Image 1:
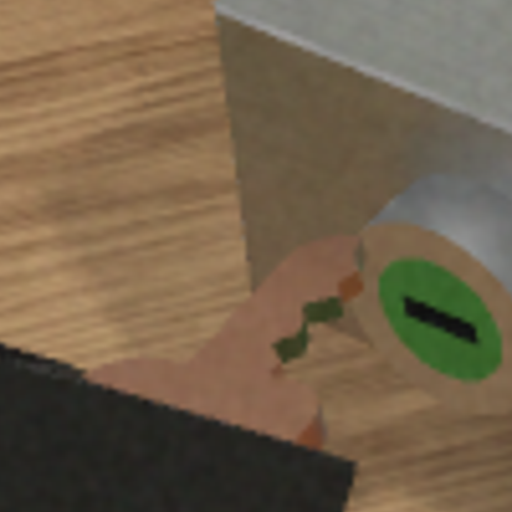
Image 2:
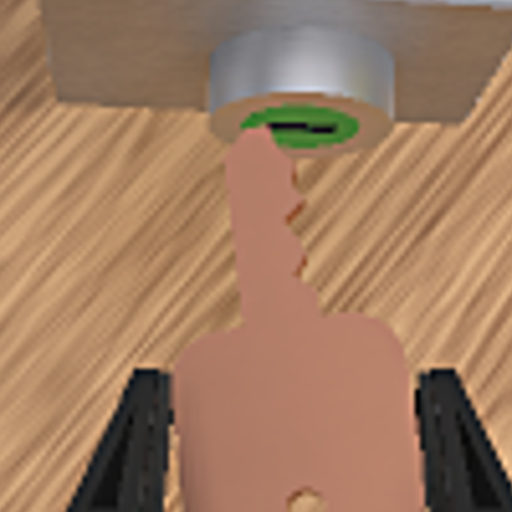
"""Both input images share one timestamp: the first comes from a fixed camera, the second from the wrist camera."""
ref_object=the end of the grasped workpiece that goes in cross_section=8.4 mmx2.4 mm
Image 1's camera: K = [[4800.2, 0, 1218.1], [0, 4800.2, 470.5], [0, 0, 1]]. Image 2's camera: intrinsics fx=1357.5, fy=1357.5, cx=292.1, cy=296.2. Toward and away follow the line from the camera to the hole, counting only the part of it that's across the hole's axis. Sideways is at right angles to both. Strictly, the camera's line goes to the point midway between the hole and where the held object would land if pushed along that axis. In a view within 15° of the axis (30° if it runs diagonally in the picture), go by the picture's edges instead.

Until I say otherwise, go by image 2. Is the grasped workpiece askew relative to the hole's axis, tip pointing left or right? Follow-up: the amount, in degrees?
8° left
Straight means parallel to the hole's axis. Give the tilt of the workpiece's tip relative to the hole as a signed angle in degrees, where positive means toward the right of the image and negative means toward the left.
-8°
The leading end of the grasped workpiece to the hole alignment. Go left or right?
Right
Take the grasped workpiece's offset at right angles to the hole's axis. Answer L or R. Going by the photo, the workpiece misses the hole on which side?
L
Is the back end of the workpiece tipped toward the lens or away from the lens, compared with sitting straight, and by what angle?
Toward the lens, 4°
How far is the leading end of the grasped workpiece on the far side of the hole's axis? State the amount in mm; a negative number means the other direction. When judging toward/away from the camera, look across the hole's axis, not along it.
-10.6
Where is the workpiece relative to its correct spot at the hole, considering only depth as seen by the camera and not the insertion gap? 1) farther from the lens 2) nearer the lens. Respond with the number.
2
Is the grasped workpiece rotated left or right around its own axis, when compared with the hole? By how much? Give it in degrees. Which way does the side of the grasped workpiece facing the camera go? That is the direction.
11° left
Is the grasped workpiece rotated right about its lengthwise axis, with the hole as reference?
No
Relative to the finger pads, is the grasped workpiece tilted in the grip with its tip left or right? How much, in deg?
7° left
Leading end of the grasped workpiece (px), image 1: [353, 246]
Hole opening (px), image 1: [440, 319]
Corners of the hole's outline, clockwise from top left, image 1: [402, 293], [476, 325], [478, 346], [404, 314]
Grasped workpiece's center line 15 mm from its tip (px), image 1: [272, 333]
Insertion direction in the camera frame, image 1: [0.48, -0.59, 0.64]
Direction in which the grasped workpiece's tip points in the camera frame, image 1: [0.36, -0.57, 0.74]
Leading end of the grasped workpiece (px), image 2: [258, 131]
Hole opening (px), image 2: [300, 127]
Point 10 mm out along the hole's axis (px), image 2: [299, 206]
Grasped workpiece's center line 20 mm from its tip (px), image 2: [279, 298]
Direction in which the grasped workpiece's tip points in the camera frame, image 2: [-0.12, -0.95, 0.30]
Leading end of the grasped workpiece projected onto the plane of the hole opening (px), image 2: [259, 93]
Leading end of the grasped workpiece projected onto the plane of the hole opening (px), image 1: [382, 219]
